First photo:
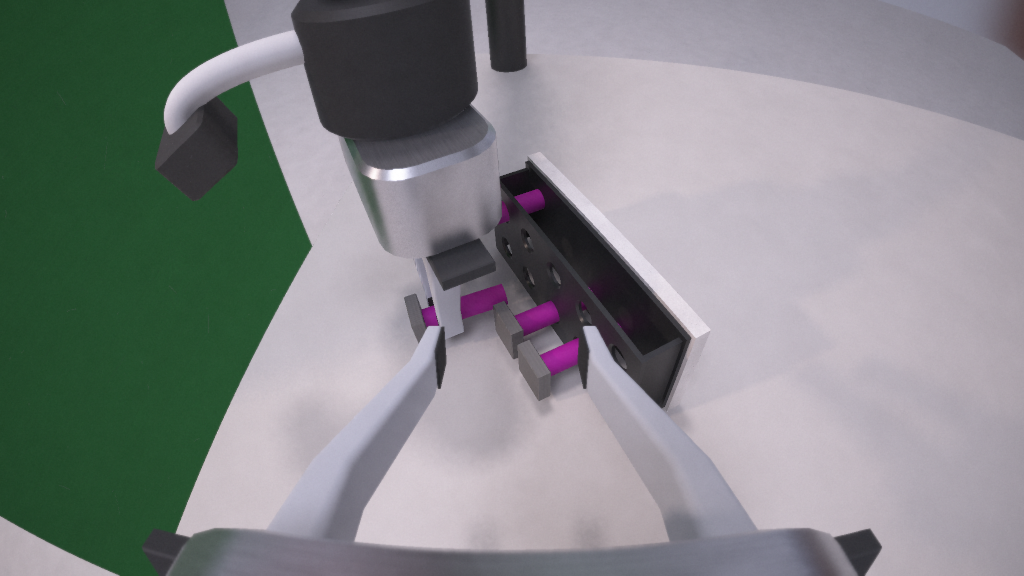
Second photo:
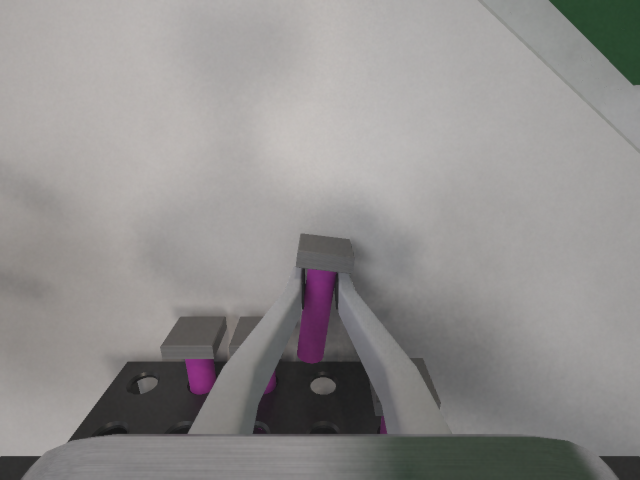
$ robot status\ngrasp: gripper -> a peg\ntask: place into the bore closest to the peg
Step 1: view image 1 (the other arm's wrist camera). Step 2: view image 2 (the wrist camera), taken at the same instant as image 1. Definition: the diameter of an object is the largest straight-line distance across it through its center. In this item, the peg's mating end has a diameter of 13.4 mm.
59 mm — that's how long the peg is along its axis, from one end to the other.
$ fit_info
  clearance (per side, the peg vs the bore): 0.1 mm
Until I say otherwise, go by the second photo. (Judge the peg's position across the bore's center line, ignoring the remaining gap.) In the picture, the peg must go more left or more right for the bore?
More right
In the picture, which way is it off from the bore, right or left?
left
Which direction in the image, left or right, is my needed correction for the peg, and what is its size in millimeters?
Right, 6.6 mm
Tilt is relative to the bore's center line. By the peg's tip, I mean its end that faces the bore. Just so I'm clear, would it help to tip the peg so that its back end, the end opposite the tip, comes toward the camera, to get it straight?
Yes
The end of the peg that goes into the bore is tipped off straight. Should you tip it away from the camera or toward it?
away
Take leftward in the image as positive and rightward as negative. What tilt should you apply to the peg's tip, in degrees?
-7.4°
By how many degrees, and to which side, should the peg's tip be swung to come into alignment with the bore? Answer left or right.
7.4 degrees, right
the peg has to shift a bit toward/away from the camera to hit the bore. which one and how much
away, 1.7 mm
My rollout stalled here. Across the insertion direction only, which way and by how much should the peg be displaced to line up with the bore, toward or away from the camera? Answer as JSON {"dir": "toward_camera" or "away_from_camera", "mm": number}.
{"dir": "away_from_camera", "mm": 1.7}
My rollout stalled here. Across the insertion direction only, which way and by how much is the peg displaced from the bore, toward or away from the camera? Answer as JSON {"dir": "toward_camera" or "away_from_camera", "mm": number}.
{"dir": "toward_camera", "mm": 1.7}
